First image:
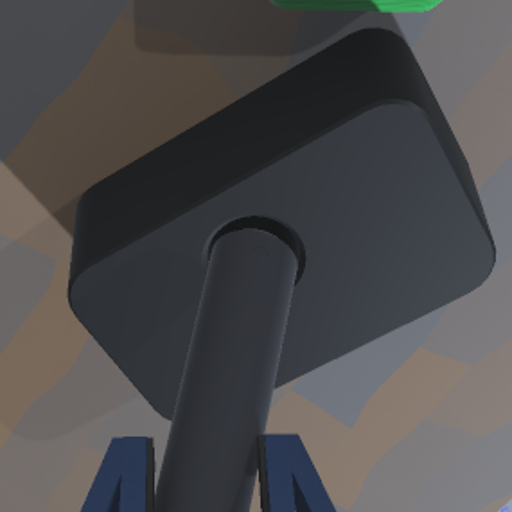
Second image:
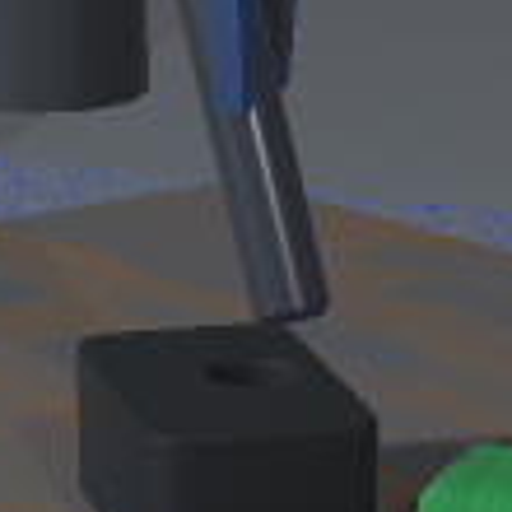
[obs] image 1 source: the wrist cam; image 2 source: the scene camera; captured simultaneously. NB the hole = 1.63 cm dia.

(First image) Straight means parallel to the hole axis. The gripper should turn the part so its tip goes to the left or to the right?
So the tip goes to the left.
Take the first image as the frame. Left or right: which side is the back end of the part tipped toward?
Left
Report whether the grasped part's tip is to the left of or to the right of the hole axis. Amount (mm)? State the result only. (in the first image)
Right, 0.6 mm
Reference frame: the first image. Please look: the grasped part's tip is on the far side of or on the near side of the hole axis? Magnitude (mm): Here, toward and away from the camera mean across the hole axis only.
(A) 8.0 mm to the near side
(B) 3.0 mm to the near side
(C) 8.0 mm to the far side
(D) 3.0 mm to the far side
A
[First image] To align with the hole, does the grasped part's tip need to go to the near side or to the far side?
Far side
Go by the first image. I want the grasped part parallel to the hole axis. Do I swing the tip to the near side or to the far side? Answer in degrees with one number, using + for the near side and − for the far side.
-17
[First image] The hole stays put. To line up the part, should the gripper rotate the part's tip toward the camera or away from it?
Rotate the tip 17° away from the camera.
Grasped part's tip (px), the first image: [256, 250]
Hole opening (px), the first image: [253, 260]
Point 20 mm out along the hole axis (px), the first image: [259, 328]
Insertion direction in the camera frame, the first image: [-0.06, -0.72, 0.69]
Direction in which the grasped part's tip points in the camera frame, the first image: [0.16, -0.89, 0.43]
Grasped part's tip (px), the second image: [295, 322]
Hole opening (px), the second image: [251, 372]
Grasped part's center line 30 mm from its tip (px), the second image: [254, 155]
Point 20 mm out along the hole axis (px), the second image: [251, 261]
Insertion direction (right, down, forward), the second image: [0.01, 0.94, 0.35]
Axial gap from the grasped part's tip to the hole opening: 9.7 mm
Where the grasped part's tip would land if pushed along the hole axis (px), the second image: [295, 375]
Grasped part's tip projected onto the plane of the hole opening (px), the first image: [254, 219]
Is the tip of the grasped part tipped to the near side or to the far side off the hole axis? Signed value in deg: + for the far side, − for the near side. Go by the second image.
-17
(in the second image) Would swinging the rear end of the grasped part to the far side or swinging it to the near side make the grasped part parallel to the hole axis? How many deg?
Near side, 17 degrees
